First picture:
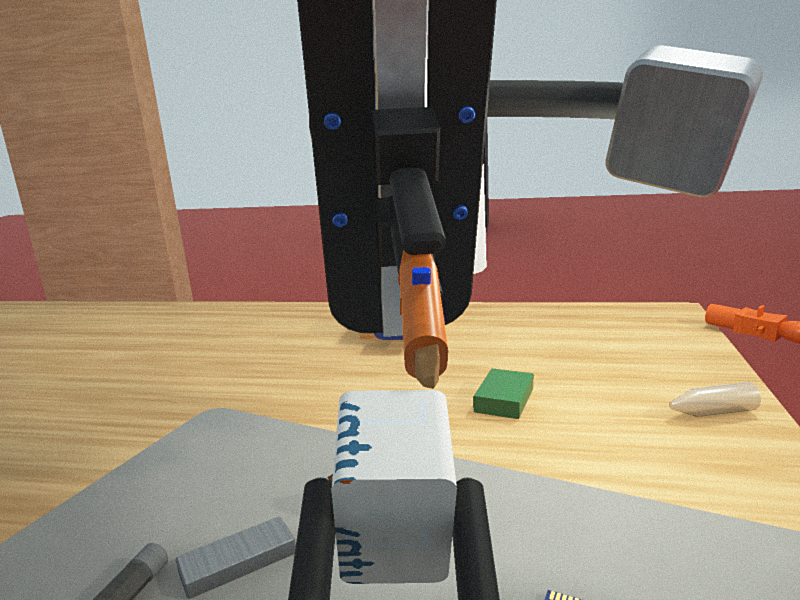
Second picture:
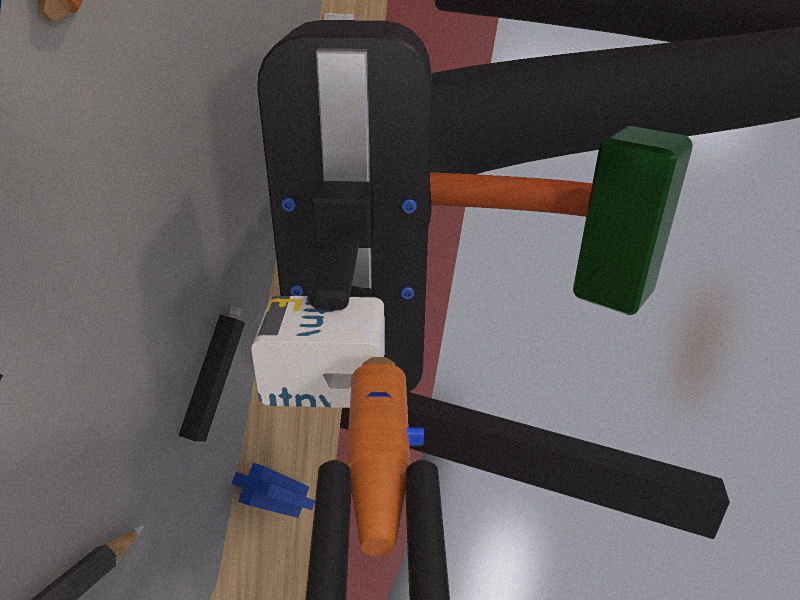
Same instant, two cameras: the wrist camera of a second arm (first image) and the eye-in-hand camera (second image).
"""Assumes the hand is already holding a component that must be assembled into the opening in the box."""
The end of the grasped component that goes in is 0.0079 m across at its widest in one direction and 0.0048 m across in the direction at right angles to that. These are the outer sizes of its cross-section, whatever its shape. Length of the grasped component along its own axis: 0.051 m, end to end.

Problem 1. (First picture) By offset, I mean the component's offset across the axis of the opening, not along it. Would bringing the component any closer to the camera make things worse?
Yes

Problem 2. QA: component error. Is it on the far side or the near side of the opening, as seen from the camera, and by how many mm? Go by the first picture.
Near side, 10 mm

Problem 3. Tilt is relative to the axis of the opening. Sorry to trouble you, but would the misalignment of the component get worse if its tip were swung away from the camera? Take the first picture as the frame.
Yes

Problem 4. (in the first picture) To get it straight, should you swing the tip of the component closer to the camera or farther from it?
closer
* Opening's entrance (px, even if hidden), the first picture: (384, 427)
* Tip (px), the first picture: (428, 382)
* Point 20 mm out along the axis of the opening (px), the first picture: (384, 362)
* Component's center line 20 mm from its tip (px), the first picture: (422, 317)
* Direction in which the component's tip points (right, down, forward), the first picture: [0.03, 0.62, -0.78]
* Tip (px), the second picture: (378, 360)
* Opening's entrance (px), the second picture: (339, 381)
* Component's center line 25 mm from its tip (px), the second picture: (378, 436)
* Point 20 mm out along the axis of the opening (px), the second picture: (329, 438)
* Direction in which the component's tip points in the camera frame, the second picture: [-0.02, -0.55, 0.84]
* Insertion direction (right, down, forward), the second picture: [0.03, -0.54, 0.84]
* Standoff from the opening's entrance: 2 mm
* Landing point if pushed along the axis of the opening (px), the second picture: (379, 355)
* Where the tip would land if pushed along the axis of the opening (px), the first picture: (429, 390)

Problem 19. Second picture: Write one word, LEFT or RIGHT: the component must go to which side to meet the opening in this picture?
LEFT

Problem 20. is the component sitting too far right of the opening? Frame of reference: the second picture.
yes

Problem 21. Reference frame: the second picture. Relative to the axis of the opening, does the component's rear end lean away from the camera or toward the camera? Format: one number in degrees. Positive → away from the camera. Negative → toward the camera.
0
